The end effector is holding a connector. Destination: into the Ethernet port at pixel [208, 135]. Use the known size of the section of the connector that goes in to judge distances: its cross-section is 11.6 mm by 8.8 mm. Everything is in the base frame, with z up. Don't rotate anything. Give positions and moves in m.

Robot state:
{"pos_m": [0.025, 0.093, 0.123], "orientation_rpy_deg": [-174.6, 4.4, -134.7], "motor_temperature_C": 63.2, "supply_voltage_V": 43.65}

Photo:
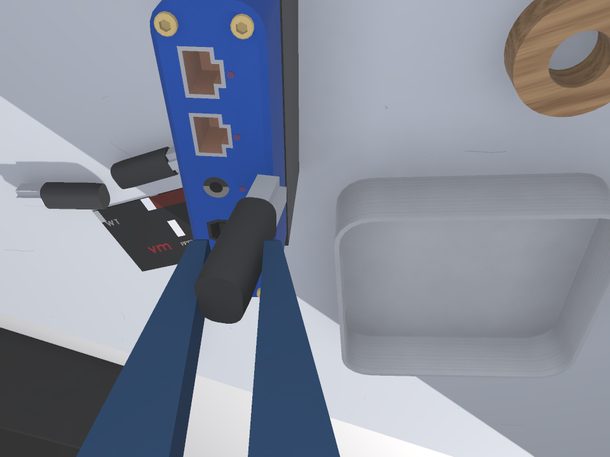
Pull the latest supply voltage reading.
43.65 V
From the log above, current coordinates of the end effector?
[0.025, 0.093, 0.123]
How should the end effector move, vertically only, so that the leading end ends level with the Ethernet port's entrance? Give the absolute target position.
[0.025, 0.093, 0.117]
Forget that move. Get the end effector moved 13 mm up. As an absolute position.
[0.025, 0.093, 0.136]
